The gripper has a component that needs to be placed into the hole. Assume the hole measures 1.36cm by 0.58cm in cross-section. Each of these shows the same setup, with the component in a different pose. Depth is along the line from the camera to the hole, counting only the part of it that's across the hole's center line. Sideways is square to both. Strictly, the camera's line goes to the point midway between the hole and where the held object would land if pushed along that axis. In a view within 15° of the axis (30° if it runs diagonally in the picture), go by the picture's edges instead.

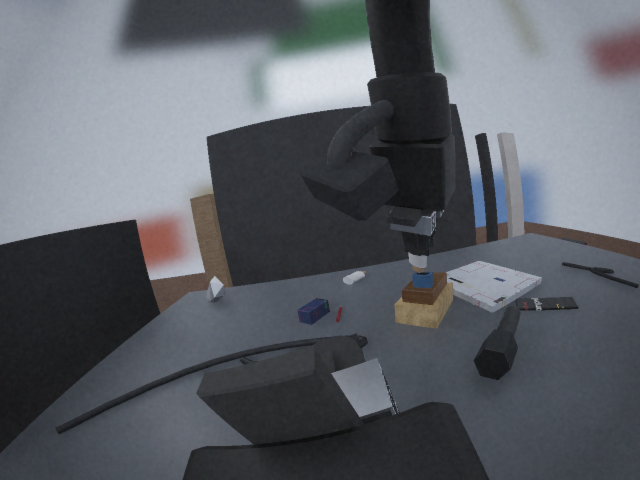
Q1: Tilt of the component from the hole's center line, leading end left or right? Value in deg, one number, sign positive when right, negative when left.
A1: -4

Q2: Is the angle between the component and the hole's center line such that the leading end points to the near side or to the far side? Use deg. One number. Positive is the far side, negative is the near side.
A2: 21
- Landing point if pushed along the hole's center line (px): x=417, y=273

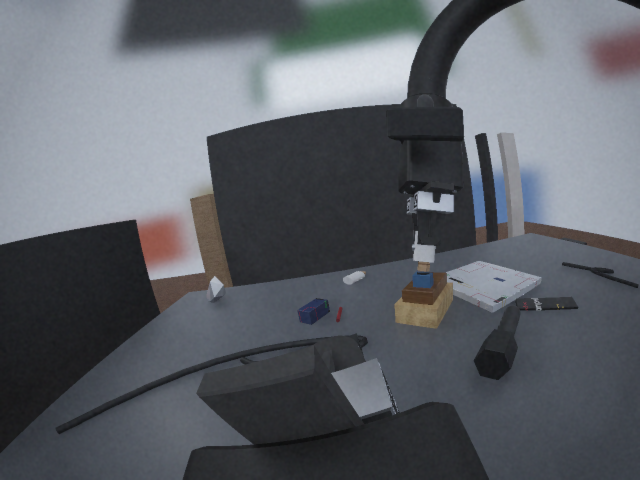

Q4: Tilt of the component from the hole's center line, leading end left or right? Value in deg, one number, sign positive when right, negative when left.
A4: -9

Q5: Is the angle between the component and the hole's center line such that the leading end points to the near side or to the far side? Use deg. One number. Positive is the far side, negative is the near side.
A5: -13
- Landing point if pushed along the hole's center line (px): x=422, y=273

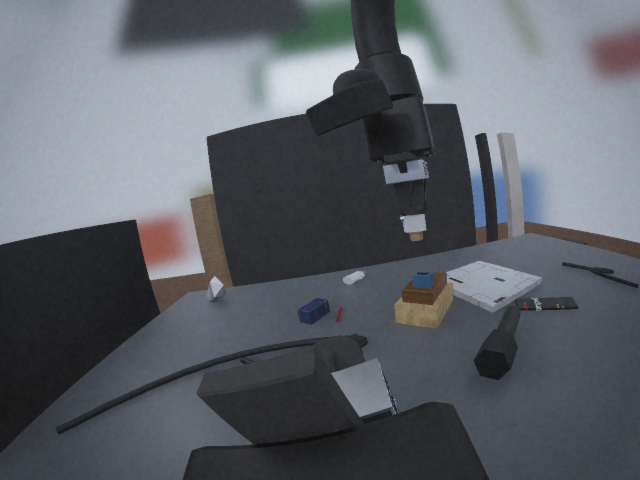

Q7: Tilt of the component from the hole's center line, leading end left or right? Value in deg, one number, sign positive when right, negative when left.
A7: 1

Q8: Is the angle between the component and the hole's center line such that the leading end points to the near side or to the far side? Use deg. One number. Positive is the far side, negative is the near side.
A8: 1
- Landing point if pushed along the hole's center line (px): x=418, y=273

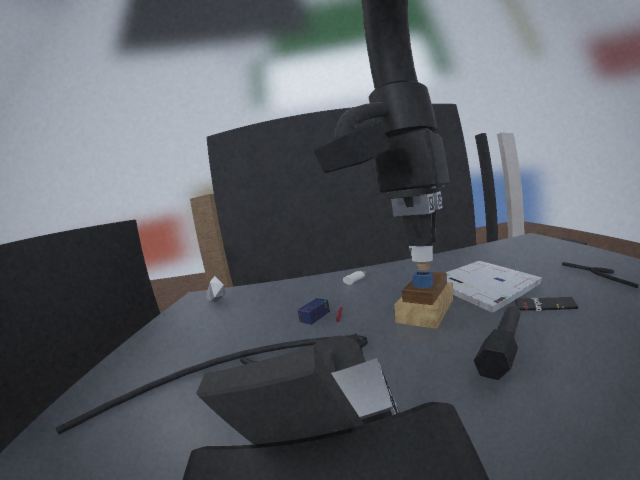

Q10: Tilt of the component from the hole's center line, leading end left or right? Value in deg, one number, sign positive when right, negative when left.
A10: 0

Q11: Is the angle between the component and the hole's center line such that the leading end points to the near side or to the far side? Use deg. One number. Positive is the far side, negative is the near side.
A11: 0
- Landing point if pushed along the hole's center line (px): x=423, y=272

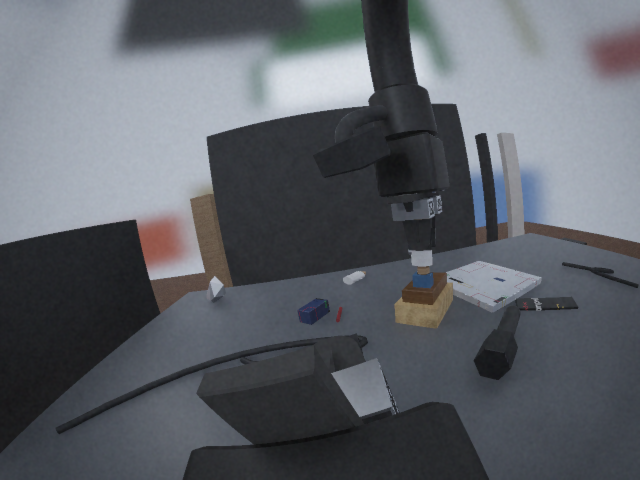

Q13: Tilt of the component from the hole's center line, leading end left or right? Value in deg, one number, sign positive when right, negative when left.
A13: 0

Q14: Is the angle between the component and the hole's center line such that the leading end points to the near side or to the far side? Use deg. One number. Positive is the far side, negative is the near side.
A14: 0
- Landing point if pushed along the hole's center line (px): x=422, y=273

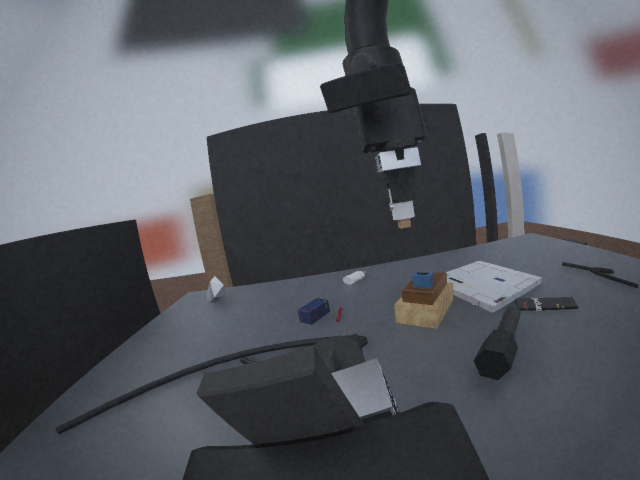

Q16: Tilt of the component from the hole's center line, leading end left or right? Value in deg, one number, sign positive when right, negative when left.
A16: 1

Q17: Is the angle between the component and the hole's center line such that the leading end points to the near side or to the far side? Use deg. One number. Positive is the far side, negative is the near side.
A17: 3
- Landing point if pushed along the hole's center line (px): x=409, y=272

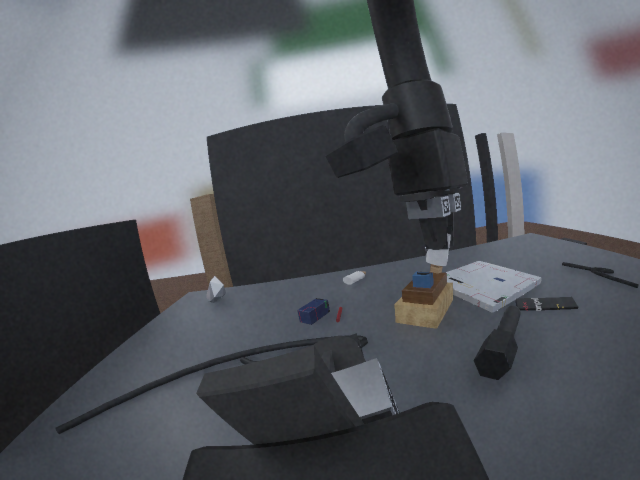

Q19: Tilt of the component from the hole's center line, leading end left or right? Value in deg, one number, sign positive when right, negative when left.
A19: -11

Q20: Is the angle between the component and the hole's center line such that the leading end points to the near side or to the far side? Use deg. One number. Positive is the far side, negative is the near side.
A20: 4
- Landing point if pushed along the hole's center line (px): x=434, y=273

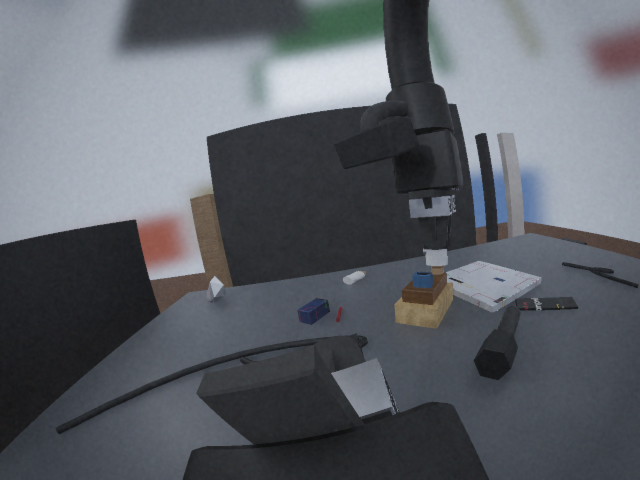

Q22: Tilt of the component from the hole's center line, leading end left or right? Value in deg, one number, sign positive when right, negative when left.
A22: -1

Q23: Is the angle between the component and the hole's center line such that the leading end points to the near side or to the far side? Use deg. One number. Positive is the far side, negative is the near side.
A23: -3
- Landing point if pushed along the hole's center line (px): x=437, y=273
